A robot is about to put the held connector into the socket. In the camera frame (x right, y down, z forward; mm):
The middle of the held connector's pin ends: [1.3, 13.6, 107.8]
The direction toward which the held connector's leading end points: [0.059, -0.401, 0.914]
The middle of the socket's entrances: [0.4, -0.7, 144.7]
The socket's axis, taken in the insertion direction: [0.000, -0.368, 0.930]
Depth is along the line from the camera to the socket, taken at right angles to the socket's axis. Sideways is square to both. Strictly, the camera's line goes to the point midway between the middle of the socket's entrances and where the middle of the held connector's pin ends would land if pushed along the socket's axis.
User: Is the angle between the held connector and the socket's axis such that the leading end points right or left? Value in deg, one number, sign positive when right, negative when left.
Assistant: 3
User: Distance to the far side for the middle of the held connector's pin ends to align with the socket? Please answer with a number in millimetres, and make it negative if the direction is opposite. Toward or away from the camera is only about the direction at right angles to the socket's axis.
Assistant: 0.2
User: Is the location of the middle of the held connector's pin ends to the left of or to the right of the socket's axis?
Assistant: right
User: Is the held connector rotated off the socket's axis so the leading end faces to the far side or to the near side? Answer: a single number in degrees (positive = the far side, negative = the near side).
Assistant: -2
